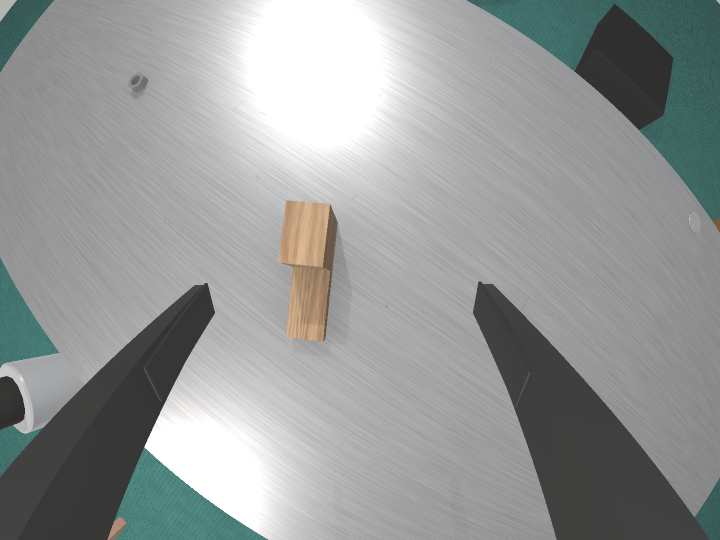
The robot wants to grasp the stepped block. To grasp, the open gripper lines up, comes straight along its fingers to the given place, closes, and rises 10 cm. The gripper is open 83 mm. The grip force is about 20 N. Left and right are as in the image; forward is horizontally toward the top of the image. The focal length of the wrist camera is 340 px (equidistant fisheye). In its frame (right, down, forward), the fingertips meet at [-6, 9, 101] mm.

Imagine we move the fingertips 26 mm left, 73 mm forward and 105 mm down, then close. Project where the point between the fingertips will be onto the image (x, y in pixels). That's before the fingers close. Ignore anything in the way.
[312, 178]

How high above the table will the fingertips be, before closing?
50 mm

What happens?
The fingers miss it, and close on air.
